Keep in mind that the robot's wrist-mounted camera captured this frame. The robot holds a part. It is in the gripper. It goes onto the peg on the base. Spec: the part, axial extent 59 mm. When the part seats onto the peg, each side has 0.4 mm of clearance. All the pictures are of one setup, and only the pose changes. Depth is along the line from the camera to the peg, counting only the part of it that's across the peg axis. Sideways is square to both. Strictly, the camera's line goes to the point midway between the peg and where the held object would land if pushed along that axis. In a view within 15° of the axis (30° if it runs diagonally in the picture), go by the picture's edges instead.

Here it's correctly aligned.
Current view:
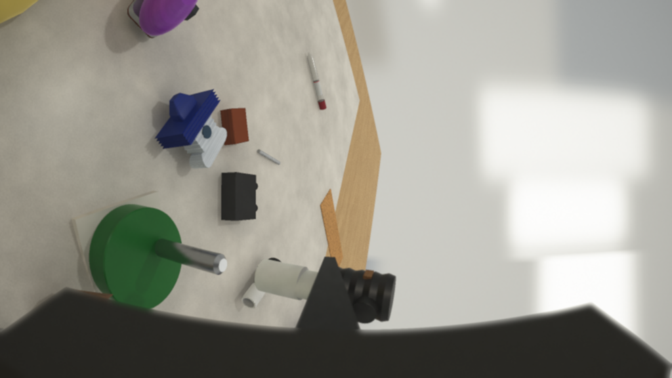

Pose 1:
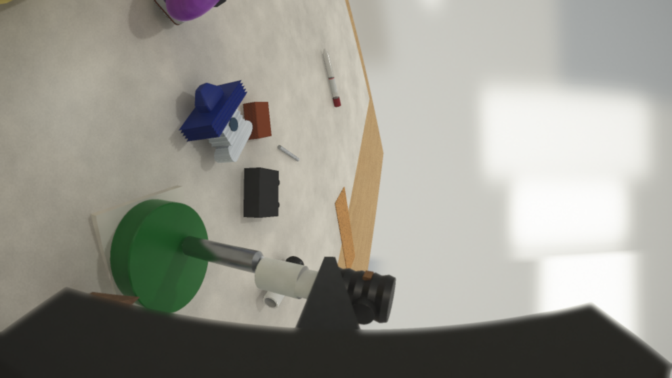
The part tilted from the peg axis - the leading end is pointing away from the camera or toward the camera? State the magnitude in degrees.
away, 0.4 degrees

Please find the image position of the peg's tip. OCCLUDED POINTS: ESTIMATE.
[261, 263]

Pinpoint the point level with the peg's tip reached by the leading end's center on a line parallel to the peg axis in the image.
[260, 272]

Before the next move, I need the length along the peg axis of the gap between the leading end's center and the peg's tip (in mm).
2 mm

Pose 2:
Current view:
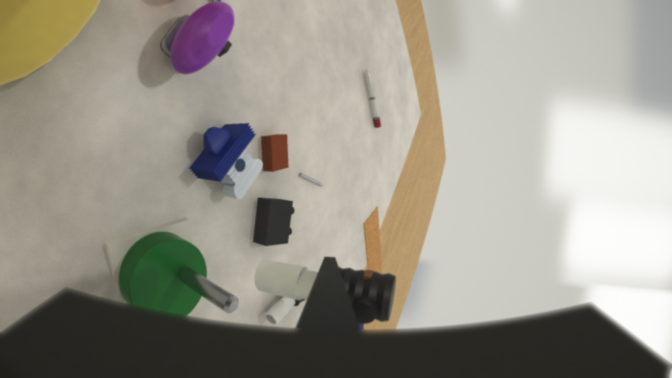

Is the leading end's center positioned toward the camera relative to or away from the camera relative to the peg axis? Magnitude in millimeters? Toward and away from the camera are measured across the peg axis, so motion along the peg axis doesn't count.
toward, 20 mm

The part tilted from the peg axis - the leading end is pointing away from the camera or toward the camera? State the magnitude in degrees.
toward, 6.1 degrees

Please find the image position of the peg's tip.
[233, 306]

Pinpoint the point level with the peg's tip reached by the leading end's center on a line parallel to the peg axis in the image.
[230, 259]

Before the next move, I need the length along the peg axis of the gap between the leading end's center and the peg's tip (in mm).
22 mm

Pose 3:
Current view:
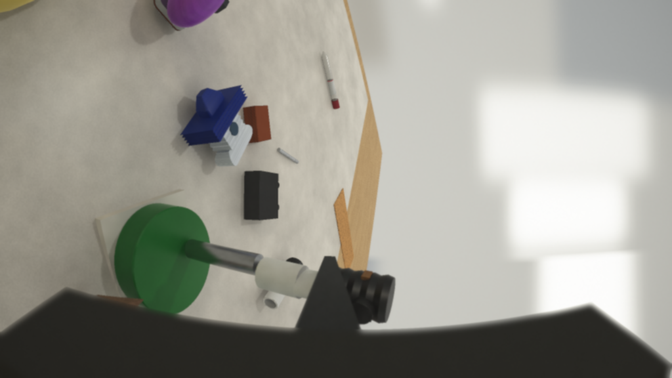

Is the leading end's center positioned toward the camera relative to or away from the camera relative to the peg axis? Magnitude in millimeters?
toward, 3 mm

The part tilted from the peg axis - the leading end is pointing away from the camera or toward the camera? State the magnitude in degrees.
away, 2.6 degrees

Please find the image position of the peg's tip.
[262, 265]

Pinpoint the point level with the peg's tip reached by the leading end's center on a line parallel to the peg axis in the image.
[258, 271]

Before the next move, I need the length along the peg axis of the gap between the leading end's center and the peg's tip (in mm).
3 mm

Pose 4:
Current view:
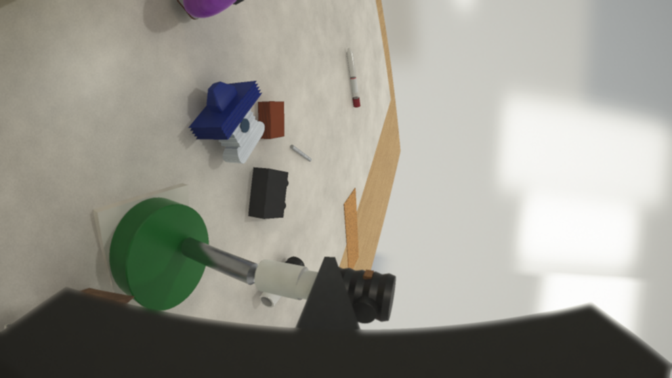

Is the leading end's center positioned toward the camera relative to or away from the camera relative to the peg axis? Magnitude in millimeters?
toward, 1 mm

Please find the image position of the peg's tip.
[256, 275]

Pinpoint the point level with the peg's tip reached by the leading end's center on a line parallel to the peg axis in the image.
[256, 272]

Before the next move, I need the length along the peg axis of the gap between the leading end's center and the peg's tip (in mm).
3 mm

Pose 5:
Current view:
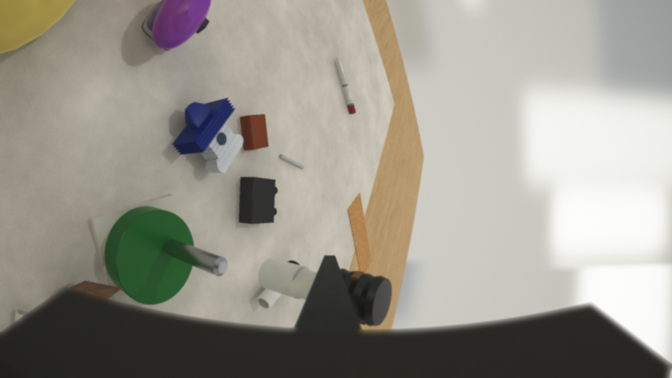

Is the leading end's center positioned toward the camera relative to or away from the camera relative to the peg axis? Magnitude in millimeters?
away, 3 mm

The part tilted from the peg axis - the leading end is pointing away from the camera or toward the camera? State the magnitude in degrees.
away, 7.5 degrees

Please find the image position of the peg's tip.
[223, 267]

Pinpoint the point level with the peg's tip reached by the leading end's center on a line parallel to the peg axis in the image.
[229, 260]

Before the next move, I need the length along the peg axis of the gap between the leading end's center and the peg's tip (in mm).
27 mm
